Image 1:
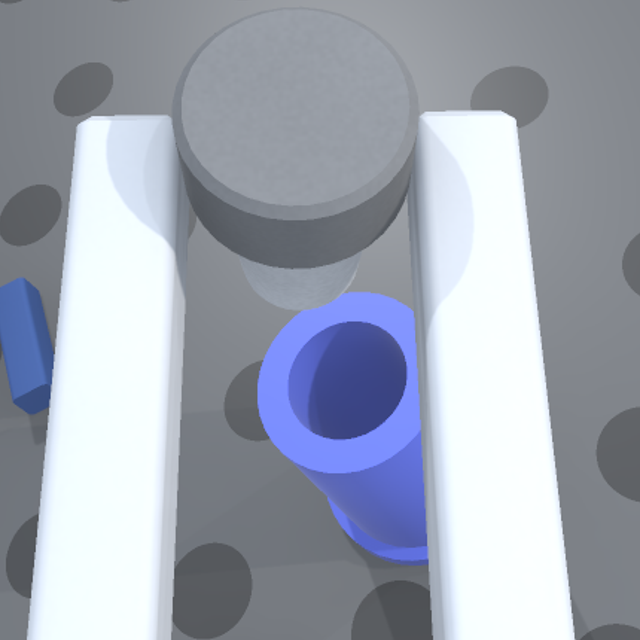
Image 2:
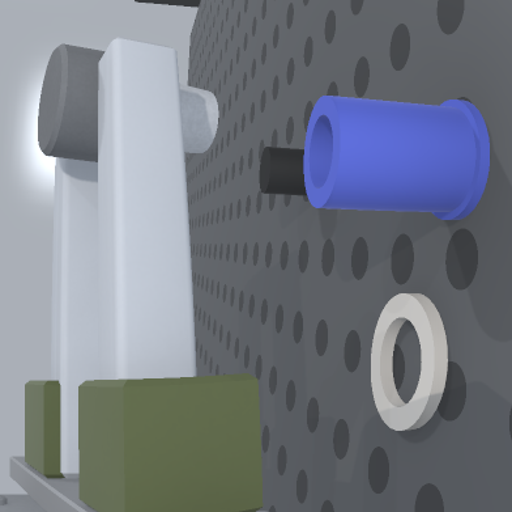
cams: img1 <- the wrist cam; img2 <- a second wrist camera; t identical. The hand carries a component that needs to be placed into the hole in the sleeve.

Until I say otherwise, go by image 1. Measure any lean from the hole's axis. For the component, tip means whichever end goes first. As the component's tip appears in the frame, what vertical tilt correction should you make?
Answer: Tip tilted down
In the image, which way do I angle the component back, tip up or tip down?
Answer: Tip down
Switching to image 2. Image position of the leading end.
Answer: (203, 122)
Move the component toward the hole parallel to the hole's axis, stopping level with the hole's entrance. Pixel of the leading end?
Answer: (323, 131)
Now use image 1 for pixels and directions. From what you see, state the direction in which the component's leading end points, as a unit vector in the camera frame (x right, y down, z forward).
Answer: [0.00, 0.49, 0.87]
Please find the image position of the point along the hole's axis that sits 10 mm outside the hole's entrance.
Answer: (323, 350)
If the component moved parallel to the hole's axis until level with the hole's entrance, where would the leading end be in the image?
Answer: (369, 351)
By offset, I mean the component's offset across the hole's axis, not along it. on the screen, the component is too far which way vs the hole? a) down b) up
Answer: b
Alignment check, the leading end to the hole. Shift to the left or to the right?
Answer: Left
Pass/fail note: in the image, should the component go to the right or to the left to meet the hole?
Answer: To the left
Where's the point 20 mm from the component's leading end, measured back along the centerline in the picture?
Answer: (297, 180)
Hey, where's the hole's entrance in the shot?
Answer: (346, 378)
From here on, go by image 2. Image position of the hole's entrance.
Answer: (320, 151)
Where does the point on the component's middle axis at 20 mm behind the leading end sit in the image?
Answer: (121, 110)
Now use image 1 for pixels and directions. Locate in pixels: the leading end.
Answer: (300, 255)
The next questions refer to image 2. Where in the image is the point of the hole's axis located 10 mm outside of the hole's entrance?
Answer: (281, 148)
